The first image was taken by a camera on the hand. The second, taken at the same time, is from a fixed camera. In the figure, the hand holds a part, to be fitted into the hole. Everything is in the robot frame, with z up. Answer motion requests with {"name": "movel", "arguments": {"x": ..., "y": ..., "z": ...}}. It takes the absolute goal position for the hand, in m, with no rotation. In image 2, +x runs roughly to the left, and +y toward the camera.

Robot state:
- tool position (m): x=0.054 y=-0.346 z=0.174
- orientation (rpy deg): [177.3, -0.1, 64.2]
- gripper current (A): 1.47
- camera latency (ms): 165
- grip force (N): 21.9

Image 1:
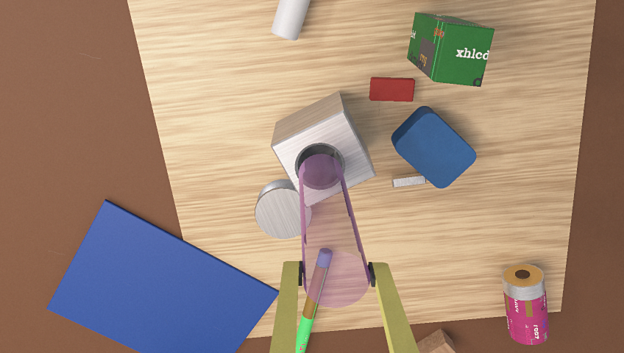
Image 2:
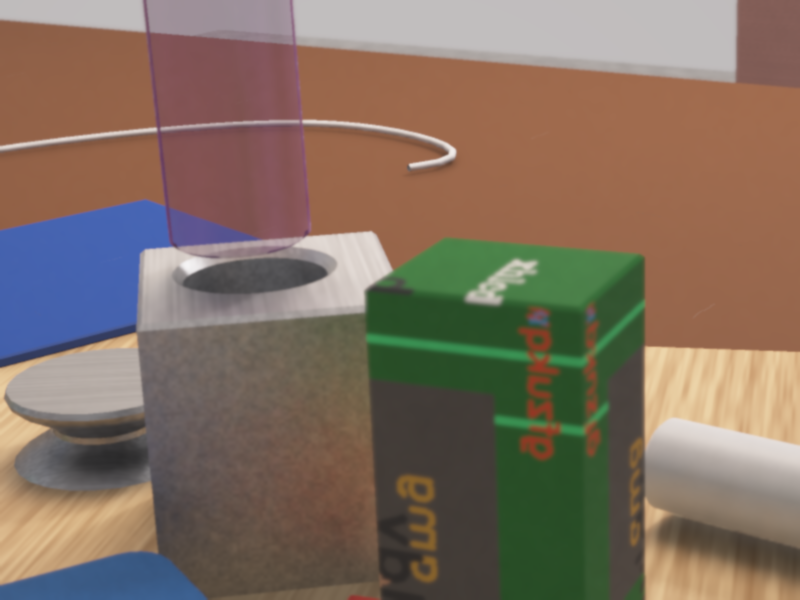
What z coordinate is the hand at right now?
0.174 m
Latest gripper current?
1.47 A
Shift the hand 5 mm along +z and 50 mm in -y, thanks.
{"name": "movel", "arguments": {"x": 0.054, "y": -0.396, "z": 0.179}}
